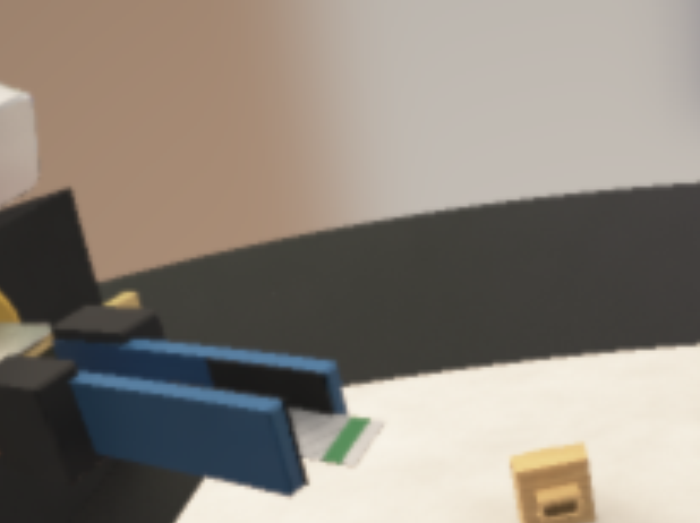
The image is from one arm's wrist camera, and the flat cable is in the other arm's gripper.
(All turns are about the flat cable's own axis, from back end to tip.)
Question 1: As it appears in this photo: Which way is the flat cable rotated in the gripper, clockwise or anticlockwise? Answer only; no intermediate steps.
Anticlockwise
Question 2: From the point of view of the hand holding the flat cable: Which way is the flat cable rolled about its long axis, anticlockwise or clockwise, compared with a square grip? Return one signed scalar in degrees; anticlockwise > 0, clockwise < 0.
-17.8
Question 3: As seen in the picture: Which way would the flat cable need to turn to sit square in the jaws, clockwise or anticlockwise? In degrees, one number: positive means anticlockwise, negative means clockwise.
-17.8
